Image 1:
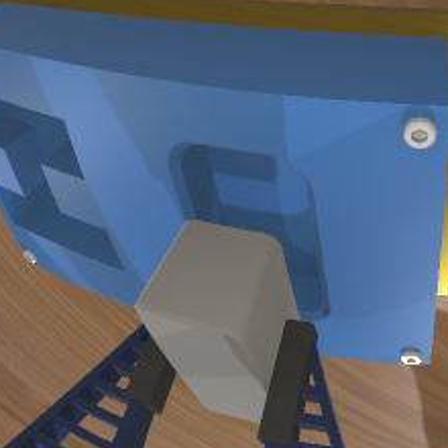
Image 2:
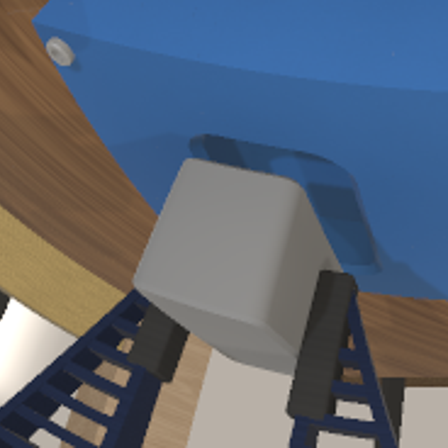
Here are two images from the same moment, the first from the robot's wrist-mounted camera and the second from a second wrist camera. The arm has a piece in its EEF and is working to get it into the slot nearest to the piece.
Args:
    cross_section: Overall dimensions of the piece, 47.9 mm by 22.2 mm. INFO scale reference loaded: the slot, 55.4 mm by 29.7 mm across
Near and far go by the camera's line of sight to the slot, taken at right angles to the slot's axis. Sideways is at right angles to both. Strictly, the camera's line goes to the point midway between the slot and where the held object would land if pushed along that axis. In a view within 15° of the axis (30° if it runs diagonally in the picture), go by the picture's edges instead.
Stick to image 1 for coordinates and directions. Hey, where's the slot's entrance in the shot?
x=252, y=247
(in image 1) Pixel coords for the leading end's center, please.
x=251, y=292
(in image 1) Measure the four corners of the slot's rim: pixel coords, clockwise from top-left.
x=169, y=144, x=300, y=164, x=325, y=320, x=222, y=301
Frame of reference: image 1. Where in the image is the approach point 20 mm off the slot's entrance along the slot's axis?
x=225, y=312
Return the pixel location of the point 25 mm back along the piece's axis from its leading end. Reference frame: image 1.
x=219, y=378
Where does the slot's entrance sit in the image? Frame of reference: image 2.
x=294, y=220
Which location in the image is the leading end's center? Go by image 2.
x=274, y=229
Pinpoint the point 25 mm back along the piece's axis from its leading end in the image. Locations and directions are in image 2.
x=243, y=343
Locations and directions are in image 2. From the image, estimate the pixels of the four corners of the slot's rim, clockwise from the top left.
x=188, y=134, x=340, y=162, x=378, y=275, x=264, y=256
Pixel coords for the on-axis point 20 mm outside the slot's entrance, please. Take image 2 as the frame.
x=272, y=302
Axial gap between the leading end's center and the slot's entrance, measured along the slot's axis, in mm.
7.1 mm
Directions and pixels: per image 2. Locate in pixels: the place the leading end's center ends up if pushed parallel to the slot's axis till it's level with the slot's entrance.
x=283, y=199
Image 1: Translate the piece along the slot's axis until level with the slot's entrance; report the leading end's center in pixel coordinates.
x=259, y=271
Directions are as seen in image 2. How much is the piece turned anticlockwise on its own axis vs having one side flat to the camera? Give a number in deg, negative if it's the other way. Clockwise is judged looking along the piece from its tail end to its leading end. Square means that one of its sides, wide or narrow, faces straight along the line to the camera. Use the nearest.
21
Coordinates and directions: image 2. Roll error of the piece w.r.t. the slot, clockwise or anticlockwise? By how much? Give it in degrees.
anticlockwise, 1 degree
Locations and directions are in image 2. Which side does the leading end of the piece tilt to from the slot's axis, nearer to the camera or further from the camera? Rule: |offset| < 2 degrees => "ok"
ok
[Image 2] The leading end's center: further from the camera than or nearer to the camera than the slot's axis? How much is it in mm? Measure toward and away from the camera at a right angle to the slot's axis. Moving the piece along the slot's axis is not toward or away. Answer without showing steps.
nearer, 8.7 mm
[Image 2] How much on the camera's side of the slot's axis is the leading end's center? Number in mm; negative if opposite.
8.7
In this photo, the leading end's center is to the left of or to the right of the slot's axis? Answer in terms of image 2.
left
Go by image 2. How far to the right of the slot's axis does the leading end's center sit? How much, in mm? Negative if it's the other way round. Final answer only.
-3.2
